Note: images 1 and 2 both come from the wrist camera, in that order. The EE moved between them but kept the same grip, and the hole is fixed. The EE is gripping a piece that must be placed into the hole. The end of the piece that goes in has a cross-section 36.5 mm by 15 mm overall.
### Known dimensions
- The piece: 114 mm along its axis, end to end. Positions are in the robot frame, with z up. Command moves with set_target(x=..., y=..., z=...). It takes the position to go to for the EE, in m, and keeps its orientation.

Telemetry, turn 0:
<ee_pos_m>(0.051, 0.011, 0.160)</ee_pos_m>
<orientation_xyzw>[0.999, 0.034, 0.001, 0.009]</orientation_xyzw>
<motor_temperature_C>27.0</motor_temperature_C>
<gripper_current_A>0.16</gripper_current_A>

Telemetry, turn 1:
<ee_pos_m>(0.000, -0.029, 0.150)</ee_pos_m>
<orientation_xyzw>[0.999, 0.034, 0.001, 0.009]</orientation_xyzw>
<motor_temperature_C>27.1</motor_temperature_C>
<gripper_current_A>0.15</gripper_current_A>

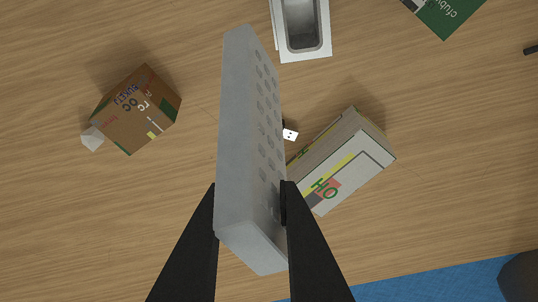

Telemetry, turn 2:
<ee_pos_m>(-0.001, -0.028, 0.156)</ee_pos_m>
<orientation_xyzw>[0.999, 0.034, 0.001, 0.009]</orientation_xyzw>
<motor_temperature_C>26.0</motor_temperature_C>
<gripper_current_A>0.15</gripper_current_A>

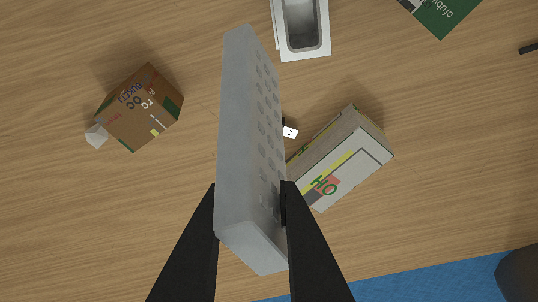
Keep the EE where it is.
set_target(x=-0.001, y=-0.028, z=0.156)

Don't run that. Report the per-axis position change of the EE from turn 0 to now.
(-0.052, -0.039, -0.004)
